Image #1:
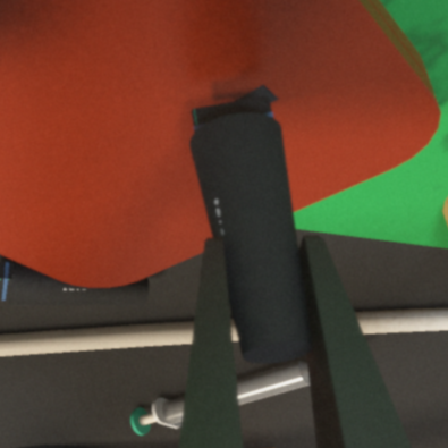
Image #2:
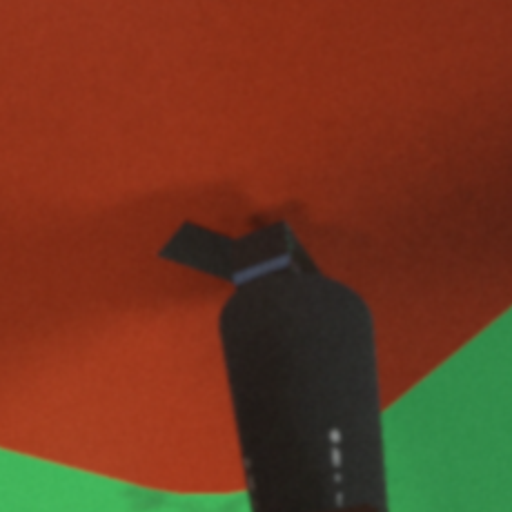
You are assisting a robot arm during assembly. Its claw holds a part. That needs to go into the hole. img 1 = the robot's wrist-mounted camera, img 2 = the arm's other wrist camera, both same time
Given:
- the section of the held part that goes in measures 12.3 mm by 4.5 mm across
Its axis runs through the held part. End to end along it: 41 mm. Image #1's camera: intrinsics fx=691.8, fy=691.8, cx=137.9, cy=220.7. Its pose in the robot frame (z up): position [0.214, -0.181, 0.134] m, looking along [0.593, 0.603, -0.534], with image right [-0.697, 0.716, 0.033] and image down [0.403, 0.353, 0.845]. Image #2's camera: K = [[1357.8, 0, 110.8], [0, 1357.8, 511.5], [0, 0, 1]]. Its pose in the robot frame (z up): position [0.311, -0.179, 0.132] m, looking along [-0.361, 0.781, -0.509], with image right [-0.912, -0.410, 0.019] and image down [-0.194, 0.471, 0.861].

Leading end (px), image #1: (230, 110)
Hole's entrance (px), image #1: (239, 109)
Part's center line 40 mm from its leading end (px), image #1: (275, 344)
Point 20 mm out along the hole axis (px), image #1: (254, 207)
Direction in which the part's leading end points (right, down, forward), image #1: [-0.08, -0.84, 0.54]
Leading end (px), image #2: (288, 269)
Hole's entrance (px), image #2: (234, 261)
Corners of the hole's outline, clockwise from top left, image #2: (185, 220), (312, 267), (280, 300), (155, 255)
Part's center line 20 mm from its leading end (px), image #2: (316, 488)
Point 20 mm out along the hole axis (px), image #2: (251, 462)
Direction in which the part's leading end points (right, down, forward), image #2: [-0.04, -0.88, 0.48]
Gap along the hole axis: 4.6 mm
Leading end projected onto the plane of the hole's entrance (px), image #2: (283, 226)
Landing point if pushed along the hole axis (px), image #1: (227, 89)
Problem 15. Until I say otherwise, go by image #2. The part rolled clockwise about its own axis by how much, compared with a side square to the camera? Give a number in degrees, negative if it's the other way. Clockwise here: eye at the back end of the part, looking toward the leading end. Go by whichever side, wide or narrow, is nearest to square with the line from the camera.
-19
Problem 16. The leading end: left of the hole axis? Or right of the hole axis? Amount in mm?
Right, 4.3 mm
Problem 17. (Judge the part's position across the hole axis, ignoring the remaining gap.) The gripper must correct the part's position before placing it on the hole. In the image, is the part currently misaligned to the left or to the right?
To the right
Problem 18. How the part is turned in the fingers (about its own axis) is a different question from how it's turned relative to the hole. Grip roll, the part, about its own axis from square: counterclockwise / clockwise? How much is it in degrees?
Counterclockwise, 8°
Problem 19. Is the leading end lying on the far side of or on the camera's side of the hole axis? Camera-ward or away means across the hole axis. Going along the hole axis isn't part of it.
Camera's side
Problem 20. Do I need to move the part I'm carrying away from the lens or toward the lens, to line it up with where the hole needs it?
I need to move it away from the lens.
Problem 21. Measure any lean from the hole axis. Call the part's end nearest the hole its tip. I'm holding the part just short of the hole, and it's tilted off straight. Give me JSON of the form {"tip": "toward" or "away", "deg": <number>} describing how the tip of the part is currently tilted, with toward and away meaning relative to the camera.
{"tip": "toward", "deg": 2}
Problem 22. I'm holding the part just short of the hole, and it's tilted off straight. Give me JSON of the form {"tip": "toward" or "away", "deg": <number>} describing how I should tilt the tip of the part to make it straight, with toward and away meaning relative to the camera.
{"tip": "away", "deg": 2}
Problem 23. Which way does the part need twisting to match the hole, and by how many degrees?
Counterclockwise, 31°
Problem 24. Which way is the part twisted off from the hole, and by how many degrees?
Clockwise, 31°
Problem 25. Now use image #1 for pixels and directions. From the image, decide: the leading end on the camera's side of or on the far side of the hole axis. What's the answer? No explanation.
Camera's side
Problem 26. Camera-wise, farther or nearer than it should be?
Nearer
